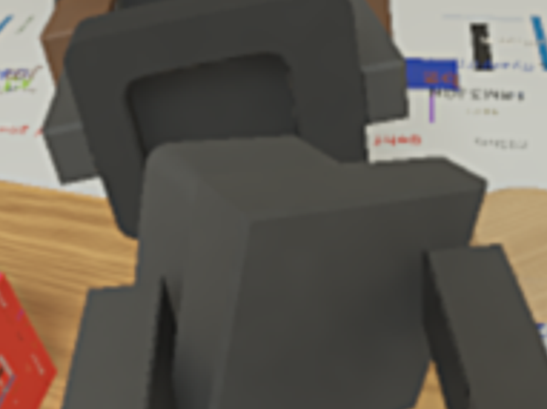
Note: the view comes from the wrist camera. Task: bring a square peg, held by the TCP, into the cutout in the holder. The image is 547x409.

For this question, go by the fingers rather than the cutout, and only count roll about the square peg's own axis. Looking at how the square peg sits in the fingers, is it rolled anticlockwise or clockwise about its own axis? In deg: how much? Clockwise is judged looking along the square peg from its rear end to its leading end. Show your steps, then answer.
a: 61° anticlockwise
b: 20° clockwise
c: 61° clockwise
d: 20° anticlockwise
Across its leading end, its midline runs from [207, 298] to [233, 139]
Square in the fingers, that would run from [233, 289] to [204, 146]
So it's rolled about 20° clockwise
Answer: b

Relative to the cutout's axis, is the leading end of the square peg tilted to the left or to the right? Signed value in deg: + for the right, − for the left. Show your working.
Leading end at [219, 222]
30 mm back along its center line: [307, 299]
If it were straight, that would be at [228, 326]
The difference has a component of 82.0 px to the right
At about 5.85 px/mm, that's 82.0 / 5.85 = 14.0 mm
Its rear end leans asin(14.0 / 30) = 28° that way, so its leading end points to the left
Answer: -28

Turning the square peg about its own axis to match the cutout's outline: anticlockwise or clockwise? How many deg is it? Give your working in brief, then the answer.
Across its leading end, its midline runs from [207, 298] to [233, 139]
Matched to the cutout, that would run from [236, 287] to [200, 147]
So it's rolled about 22° clockwise
Answer: Anticlockwise, 22°

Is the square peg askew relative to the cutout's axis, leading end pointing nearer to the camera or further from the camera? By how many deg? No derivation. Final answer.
Further, 3°

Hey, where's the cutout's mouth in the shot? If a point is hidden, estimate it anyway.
[218, 138]

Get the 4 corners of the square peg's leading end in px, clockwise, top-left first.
[148, 144], [306, 135], [276, 284], [131, 312]

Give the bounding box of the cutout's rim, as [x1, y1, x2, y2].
[120, 51, 307, 217]

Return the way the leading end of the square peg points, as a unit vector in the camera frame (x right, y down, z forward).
[-0.60, -0.40, 0.70]

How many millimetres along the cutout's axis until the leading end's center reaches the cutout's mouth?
35.2 mm

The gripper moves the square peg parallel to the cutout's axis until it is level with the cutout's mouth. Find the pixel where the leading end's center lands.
[213, 138]

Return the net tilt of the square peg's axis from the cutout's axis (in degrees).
28°
